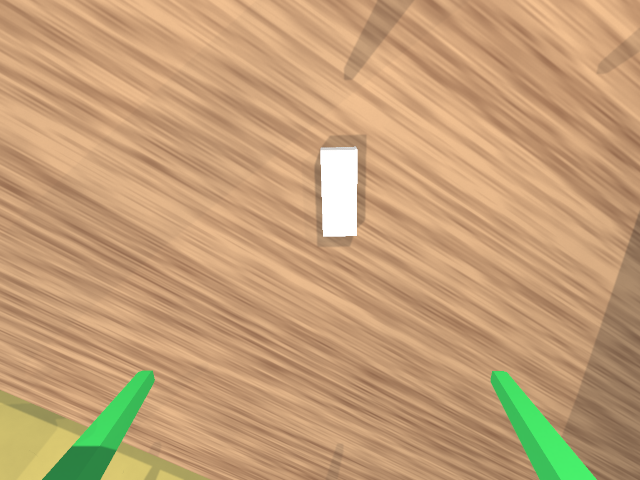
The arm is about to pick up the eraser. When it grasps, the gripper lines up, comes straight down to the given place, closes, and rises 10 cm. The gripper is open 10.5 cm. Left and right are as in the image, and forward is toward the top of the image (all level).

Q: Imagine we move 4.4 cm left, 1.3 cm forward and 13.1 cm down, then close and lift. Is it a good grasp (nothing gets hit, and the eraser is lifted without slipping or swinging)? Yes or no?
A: No
